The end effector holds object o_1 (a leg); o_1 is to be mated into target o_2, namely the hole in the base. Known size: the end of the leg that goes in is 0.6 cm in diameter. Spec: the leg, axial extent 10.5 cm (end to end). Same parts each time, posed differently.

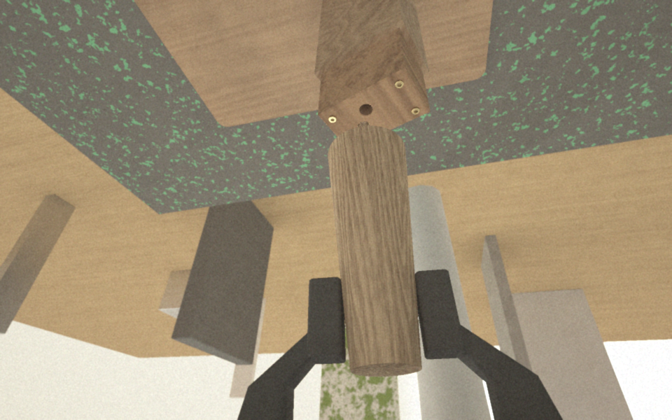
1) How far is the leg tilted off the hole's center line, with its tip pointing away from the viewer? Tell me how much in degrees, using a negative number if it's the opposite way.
0

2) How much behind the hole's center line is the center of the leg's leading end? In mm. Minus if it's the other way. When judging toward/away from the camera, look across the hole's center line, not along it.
-3.0

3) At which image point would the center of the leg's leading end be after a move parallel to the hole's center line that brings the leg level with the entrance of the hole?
[363, 105]

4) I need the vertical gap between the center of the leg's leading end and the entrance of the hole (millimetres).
14.7

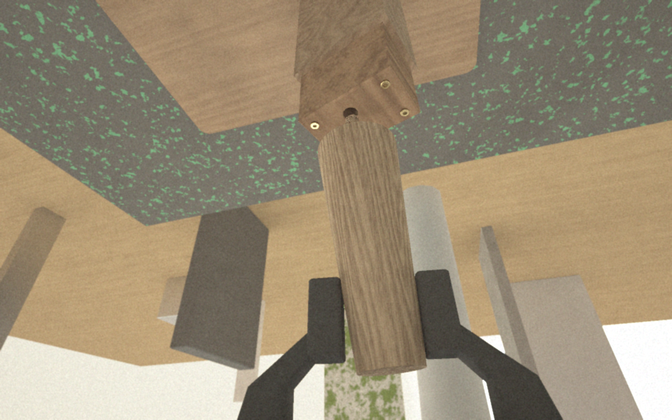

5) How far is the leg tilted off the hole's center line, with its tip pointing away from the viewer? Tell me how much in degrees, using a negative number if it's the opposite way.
-3

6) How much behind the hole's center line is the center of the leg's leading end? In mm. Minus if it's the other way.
+1.5

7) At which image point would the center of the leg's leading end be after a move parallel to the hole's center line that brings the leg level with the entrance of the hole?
[351, 116]

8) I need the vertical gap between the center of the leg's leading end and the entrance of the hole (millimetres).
1.8

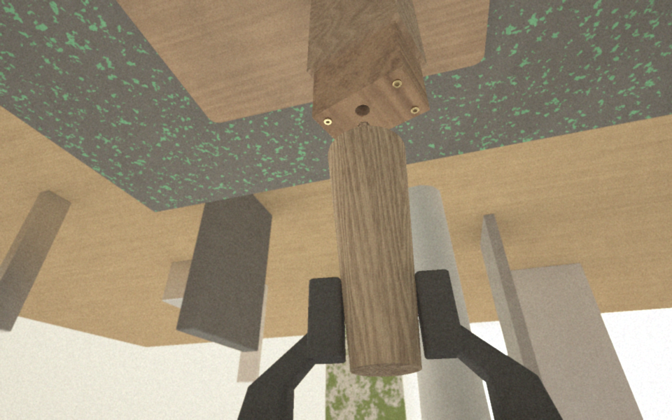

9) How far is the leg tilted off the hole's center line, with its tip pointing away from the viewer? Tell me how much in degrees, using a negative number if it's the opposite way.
+3

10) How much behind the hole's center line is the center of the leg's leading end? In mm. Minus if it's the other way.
+2.1

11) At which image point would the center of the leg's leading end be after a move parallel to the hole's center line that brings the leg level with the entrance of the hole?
[363, 114]

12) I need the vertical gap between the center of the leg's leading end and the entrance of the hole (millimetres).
7.7

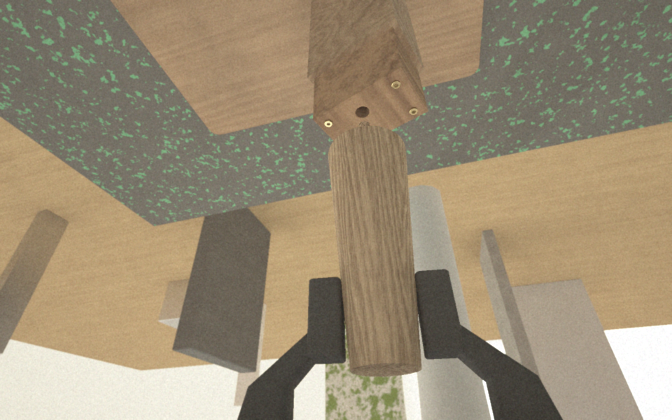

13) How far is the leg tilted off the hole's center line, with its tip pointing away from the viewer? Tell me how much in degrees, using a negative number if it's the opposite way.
0

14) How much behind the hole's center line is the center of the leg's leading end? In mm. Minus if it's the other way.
-0.3

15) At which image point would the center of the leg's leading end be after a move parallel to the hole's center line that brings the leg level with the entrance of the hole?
[362, 112]

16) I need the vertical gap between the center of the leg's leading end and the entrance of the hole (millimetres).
9.7

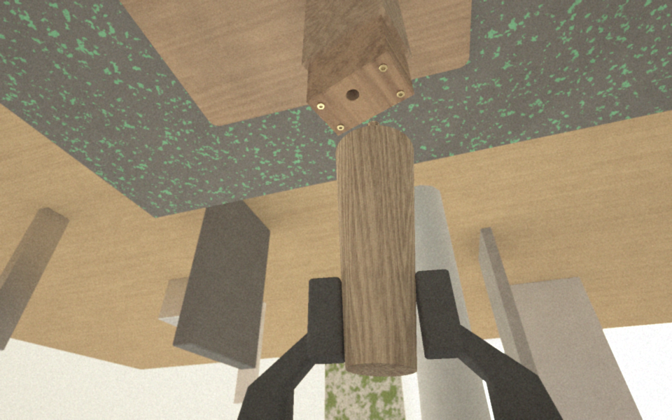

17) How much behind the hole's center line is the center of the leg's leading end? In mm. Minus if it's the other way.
-1.6

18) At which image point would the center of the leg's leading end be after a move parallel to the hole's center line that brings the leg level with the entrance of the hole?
[369, 90]

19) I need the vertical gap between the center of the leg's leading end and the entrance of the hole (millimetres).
25.9

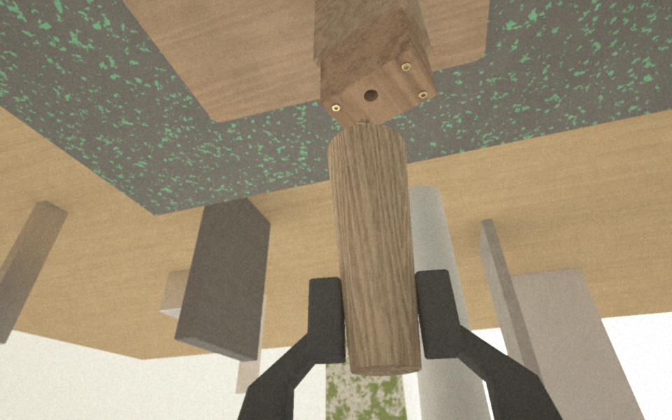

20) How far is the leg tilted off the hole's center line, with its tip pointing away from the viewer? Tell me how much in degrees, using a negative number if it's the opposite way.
0

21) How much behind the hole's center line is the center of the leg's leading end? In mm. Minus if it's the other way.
+3.2

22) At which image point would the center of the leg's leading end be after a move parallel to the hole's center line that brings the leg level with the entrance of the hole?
[361, 102]

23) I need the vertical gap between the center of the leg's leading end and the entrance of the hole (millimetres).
13.4

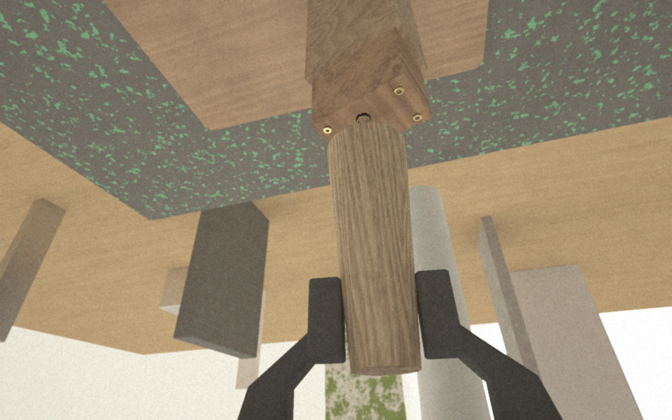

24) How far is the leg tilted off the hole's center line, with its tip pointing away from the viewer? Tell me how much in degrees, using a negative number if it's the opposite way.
0

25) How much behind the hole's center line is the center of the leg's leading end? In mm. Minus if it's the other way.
+0.3

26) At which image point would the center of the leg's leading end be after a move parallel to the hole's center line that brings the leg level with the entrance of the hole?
[363, 119]

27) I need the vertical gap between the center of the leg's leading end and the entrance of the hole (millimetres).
0.6

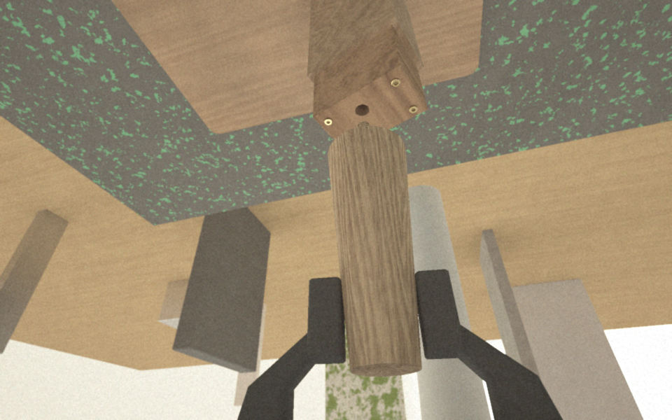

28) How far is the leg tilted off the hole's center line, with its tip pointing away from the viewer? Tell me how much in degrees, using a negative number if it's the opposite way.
0

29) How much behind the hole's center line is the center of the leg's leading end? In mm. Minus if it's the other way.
0.0

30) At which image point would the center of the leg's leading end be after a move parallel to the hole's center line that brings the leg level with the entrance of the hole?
[362, 110]

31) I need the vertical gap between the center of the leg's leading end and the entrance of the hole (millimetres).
10.8
